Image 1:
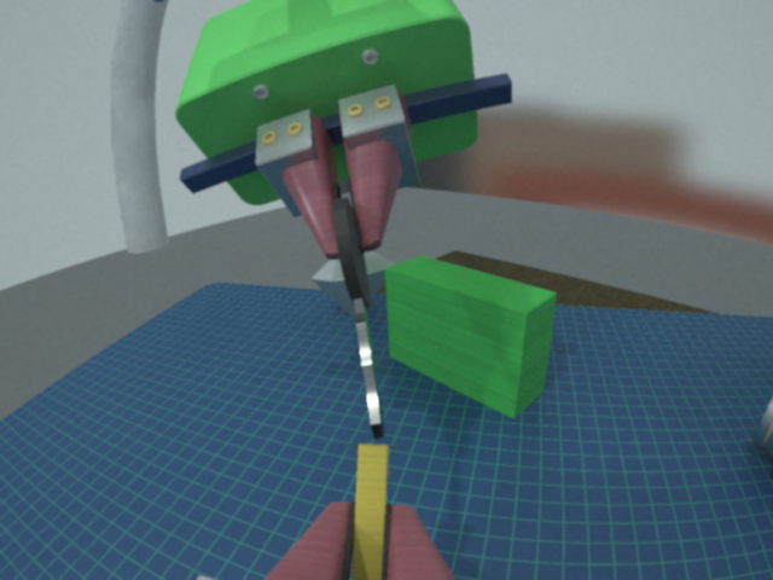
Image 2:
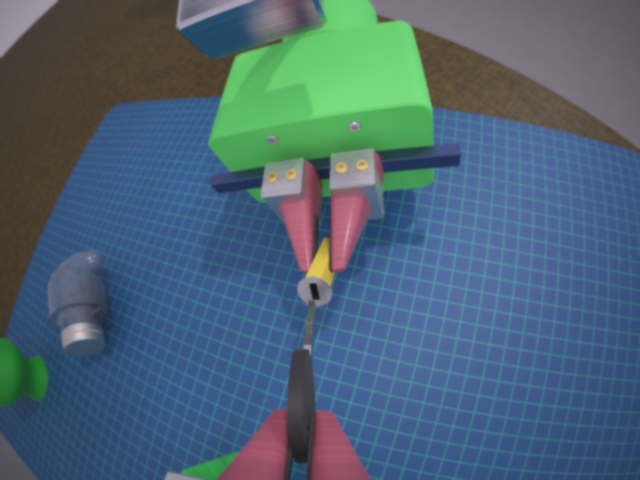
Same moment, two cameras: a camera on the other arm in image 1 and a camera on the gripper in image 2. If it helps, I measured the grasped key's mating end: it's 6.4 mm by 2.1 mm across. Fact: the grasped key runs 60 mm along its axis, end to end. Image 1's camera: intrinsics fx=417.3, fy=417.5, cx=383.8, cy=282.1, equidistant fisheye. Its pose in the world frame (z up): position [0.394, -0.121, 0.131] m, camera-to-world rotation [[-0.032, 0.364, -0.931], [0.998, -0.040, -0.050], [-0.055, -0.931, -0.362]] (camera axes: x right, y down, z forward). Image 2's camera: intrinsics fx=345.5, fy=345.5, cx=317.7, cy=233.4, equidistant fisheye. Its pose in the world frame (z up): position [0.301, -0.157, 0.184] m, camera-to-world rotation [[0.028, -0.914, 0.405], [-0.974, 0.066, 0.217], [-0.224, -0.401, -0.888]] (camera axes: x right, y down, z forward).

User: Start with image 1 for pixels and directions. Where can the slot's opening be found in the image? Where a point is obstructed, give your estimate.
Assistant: (374, 446)
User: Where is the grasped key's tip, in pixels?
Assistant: (379, 438)
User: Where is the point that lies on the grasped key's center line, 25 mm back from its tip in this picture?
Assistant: (363, 331)
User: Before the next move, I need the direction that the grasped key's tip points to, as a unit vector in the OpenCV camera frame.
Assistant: [0.15, 0.88, -0.44]
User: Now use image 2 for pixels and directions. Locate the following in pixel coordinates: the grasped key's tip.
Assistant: (312, 302)
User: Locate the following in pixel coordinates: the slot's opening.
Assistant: (314, 291)
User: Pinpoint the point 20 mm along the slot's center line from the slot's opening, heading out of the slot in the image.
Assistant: (299, 328)
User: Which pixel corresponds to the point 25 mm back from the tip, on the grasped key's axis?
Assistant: (308, 350)
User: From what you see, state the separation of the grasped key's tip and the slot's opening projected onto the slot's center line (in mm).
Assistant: 2.0
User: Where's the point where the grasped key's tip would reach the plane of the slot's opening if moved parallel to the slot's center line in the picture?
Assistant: (314, 299)
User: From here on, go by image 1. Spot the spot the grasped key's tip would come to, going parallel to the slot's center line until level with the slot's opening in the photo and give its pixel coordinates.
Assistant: (379, 447)
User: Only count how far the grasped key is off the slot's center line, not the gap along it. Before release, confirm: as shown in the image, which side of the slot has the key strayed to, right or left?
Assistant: Right
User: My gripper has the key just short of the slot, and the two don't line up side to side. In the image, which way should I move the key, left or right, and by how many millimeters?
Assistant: Left, 1.0 mm
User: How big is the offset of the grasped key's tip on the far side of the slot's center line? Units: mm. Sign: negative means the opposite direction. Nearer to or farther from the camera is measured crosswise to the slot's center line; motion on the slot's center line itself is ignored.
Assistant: 3.2
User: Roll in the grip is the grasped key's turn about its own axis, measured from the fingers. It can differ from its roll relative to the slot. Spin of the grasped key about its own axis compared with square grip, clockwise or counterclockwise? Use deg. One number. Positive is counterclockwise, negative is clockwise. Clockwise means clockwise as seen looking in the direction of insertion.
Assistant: 5
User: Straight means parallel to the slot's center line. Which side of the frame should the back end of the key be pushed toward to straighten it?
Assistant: Right
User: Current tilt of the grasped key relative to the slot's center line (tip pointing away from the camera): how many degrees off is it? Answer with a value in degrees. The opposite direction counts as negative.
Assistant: 0
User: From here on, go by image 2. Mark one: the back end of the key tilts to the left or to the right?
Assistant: right
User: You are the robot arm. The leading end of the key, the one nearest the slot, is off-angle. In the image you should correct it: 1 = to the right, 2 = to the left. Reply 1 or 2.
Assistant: 1
